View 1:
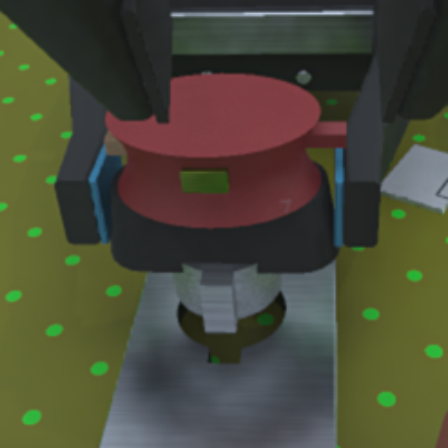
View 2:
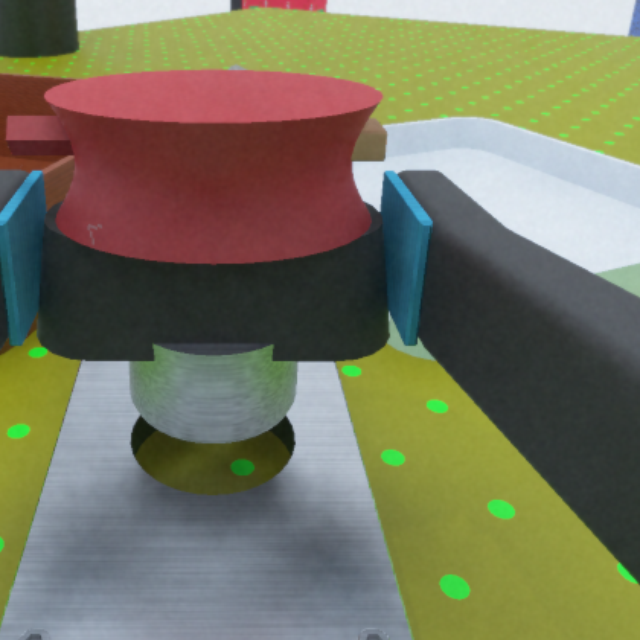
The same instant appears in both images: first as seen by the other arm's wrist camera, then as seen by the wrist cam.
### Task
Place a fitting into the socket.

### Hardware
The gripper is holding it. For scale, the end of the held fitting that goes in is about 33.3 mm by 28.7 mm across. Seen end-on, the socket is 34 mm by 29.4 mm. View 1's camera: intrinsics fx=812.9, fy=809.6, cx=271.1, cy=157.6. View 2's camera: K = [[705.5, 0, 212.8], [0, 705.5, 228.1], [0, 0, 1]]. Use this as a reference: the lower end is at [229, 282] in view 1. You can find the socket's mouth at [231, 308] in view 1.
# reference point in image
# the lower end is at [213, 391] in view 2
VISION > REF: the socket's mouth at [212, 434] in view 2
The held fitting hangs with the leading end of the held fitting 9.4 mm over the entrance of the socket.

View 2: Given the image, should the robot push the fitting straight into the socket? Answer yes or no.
Yes. It's lined up and straight, so slide it straight in.
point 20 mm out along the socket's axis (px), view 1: [226, 251]
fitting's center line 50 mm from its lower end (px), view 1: [213, 120]
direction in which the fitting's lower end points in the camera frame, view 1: [0.04, 0.83, 0.56]
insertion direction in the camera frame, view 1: [0.04, 0.83, 0.56]
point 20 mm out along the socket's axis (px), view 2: [212, 338]
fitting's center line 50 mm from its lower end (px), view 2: [213, 107]
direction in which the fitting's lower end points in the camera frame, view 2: [0.00, 0.92, 0.39]
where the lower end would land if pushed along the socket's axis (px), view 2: [213, 435]
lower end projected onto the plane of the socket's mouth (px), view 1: [231, 308]
